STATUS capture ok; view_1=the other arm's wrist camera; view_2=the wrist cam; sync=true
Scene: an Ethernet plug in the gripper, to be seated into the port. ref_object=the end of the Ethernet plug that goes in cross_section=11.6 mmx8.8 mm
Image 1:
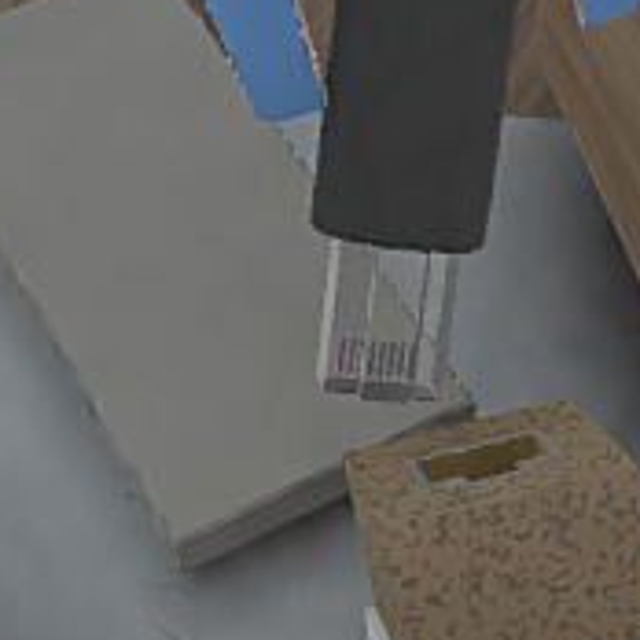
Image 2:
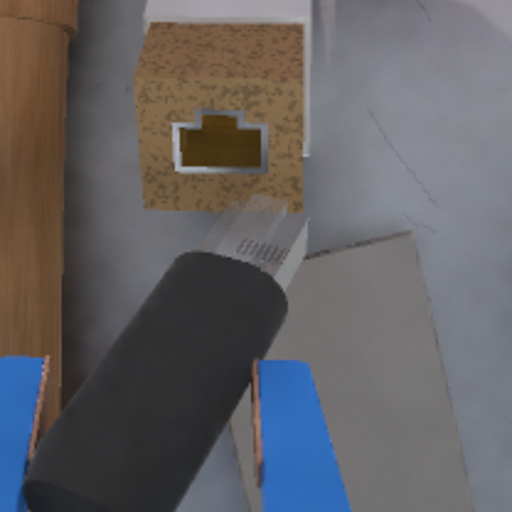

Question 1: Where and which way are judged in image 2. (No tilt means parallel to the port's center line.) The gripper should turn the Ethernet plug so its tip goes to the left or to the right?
So the tip goes to the left.

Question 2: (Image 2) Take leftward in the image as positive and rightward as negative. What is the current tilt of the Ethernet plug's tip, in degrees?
-18.7°

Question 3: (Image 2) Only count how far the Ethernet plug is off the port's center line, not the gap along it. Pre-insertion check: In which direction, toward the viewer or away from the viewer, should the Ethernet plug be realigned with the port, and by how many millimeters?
Toward the viewer, 8.5 mm

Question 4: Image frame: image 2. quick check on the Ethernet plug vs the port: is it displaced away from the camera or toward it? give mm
away from the camera, 8.5 mm

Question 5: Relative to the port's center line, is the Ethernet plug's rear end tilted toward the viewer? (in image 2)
no

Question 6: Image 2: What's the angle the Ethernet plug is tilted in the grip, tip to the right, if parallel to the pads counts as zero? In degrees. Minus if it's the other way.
24.0

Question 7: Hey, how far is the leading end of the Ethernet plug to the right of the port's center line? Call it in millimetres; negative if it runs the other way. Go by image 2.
8.2

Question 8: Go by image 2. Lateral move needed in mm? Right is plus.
-8.2 mm

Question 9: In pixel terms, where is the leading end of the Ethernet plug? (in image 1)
(378, 388)

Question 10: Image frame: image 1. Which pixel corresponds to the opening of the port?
(482, 458)

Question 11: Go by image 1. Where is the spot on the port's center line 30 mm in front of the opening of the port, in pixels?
(422, 151)

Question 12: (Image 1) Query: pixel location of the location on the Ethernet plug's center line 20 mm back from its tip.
(403, 186)

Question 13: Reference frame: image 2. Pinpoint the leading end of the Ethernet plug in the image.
(269, 225)

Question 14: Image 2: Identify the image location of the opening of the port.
(220, 148)

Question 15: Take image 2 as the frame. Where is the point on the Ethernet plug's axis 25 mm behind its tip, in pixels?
(198, 337)

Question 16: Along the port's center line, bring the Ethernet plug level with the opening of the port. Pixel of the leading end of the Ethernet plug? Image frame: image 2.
(271, 199)

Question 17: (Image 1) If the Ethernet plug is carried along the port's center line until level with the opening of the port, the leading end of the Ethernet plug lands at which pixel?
(390, 449)

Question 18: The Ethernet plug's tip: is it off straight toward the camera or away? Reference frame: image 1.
Toward, by 3.0°.
